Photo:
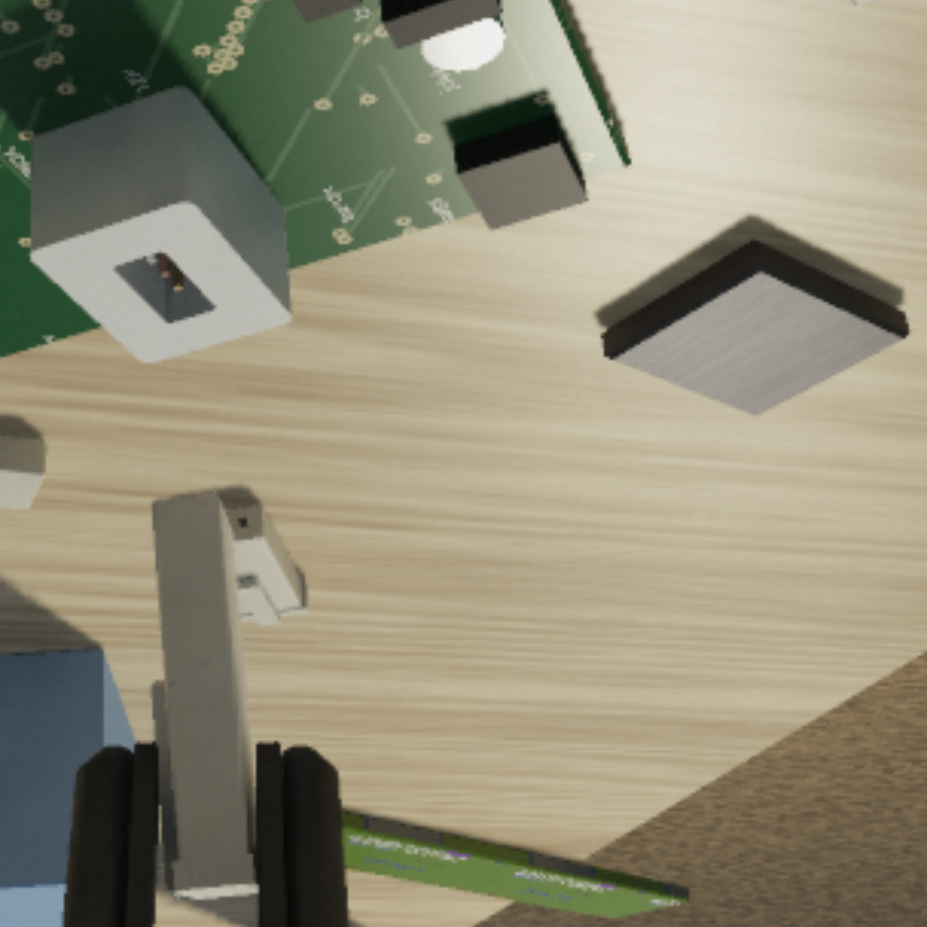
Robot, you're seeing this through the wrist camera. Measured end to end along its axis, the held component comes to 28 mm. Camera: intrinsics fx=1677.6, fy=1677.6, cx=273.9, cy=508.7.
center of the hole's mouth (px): (165, 288)
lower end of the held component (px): (192, 514)
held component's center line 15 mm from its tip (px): (209, 710)
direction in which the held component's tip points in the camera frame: [-0.09, -0.96, 0.28]
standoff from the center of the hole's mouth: 28.8 mm
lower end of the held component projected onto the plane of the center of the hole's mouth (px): (181, 202)
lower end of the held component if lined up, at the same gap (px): (174, 582)
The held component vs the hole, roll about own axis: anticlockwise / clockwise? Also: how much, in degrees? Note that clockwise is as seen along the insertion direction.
clockwise, 19°
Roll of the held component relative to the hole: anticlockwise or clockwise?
clockwise
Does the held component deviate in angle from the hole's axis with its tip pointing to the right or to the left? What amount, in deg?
left, 3°
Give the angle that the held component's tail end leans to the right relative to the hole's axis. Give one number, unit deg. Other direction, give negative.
3
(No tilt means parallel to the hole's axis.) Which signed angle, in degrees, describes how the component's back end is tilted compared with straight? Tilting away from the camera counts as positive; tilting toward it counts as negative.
+10°
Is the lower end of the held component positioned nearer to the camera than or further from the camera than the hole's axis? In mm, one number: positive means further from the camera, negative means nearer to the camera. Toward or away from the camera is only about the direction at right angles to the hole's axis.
-12.9
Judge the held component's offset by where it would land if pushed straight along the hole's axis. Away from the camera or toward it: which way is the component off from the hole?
toward
